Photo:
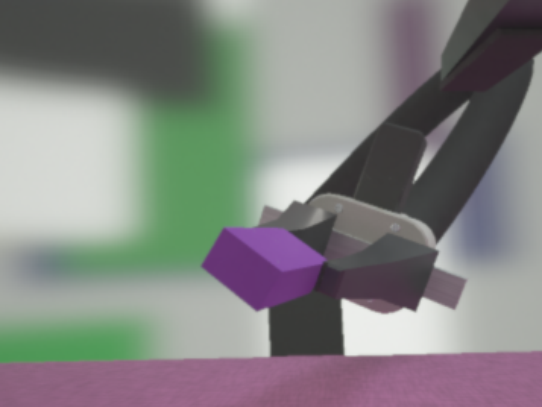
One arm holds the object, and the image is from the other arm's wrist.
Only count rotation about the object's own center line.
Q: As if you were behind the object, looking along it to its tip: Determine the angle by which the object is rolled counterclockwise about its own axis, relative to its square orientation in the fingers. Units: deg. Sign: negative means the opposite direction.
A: 14.5
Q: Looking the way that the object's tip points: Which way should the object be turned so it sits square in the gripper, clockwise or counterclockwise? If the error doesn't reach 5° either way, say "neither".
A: clockwise
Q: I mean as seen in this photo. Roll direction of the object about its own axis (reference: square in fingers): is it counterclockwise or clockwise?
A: clockwise
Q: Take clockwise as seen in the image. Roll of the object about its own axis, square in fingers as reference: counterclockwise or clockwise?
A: clockwise
